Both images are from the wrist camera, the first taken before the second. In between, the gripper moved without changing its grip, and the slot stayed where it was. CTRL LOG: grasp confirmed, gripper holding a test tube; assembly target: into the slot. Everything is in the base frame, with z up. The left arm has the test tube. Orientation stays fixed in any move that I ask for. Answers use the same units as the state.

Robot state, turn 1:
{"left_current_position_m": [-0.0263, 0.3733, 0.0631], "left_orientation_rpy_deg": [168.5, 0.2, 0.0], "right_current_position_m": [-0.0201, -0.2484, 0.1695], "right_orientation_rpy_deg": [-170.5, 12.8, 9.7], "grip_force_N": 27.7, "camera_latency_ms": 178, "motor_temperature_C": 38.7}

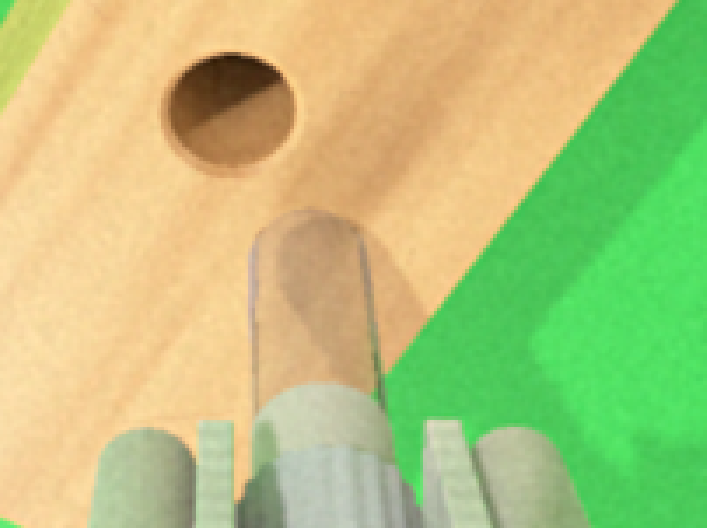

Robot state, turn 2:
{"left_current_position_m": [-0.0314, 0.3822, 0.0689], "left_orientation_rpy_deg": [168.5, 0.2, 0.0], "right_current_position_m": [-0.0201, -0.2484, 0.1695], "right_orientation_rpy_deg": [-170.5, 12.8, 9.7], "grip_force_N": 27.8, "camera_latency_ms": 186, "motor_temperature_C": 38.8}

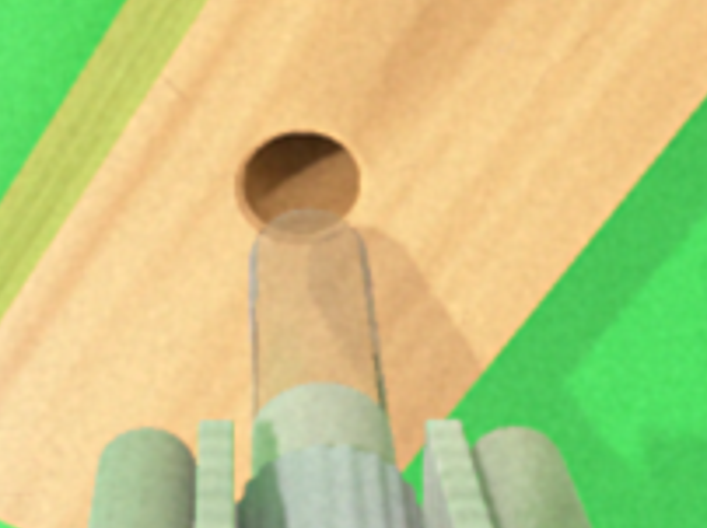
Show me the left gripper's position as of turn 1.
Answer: [-0.0263, 0.3733, 0.0631]
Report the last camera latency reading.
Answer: 186 ms
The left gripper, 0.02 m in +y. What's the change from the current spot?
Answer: [0.0000, 0.0200, 0.0000]
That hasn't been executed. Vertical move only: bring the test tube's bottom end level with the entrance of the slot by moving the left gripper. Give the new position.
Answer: [-0.0314, 0.3822, 0.0594]
